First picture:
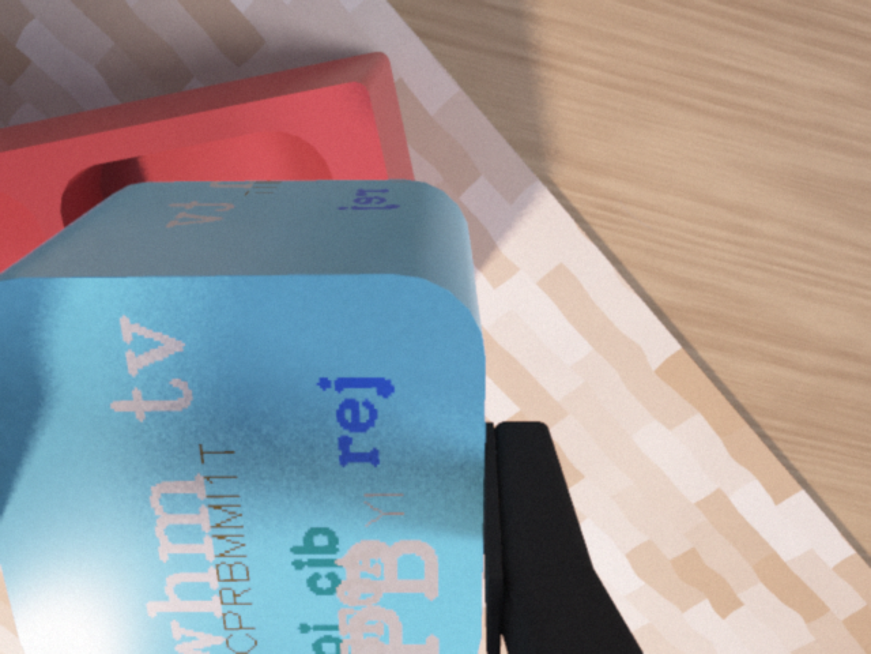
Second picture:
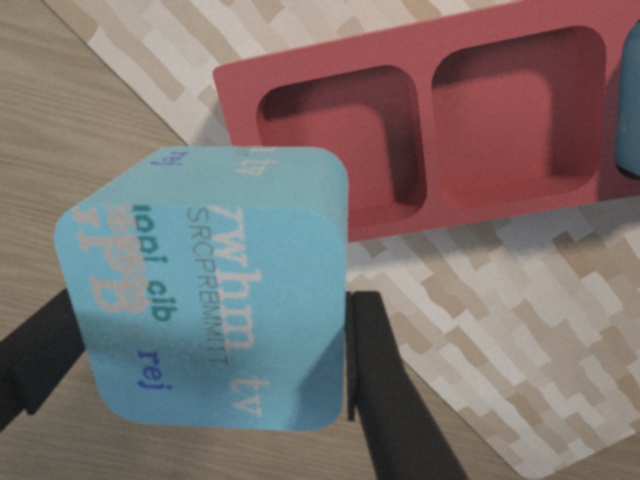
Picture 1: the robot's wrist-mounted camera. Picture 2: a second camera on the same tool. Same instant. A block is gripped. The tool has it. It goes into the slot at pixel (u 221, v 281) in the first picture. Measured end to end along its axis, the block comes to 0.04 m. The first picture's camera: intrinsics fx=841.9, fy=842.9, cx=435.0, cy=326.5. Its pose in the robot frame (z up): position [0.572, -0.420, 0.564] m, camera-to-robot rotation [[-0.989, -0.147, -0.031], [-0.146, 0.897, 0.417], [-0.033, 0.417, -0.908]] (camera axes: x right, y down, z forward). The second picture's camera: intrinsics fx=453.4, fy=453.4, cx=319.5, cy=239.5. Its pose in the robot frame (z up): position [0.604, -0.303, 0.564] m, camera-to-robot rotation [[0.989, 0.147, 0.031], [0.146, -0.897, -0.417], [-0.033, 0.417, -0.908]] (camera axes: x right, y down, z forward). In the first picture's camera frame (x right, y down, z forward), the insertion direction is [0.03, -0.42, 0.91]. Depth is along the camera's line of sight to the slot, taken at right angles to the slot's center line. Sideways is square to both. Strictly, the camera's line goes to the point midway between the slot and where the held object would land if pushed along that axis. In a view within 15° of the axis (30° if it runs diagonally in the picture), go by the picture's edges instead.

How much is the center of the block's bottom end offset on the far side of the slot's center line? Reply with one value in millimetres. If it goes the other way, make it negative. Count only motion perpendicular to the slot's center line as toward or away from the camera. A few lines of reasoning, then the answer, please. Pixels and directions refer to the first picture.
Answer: The first picture: leading end at x=291, y=356, slot at x=221, y=281
The second picture: leading end at x=250, y=242, slot at x=344, y=157
Let g be the gap along the axis, d the offset away from the first picture's camera, and s the offset to the right in the first picture
s ≈ 17.4 mm
In the first picture it looks 3.3 mm out along the axis: 0.45 g + 0.89 d - 0.09 s = 3.3
In the second picture it looks 21.5 mm out along the axis: 0.25 g - 0.78 d - 0.58 s = 21.5
Solving: g = 55.6 mm, d = -22.7 mm
So: -22.7
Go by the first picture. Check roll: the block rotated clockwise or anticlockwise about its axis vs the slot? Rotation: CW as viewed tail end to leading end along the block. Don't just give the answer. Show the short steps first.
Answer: Across its leading end, its midline runs from x=114, y=357 to x=469, y=354
Matched to the slot, that would run from x=122, y=386 to x=466, y=324
So it's rolled about 11° clockwise
So: clockwise
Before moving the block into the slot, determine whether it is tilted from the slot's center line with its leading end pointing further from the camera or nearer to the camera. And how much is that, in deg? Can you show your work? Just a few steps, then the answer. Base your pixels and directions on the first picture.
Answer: Leading end at x=291, y=356
30 mm back along its center line: x=253, y=461
If it were straight, that would be at x=245, y=467
The difference has a component of 9.2 px nearer to the camera
At about 6.93 px/mm, that's 9.2 / 6.93 = 1.3 mm
Its tail end leans asin(1.3 / 30) = 2° that way, so its leading end points further from the camera
So: 2 degrees further
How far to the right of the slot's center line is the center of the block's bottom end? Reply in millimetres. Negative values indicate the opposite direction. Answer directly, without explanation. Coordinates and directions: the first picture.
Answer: 17.4
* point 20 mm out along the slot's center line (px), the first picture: x=194, y=318
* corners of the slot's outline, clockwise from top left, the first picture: x=43, y=174, x=318, y=120, x=383, y=378, x=138, y=417
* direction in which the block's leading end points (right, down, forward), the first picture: [0.00, -0.39, 0.92]
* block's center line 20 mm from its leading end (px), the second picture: x=233, y=279
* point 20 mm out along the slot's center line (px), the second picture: x=344, y=171
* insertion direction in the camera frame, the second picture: [0.03, -0.42, 0.91]
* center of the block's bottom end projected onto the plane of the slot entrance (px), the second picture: x=274, y=182
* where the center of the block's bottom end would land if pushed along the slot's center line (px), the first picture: x=341, y=238
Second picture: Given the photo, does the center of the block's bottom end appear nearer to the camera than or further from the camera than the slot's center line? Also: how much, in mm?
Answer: 15.4 mm further
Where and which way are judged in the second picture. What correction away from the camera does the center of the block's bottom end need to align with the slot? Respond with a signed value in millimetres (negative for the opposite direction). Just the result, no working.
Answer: -15.4
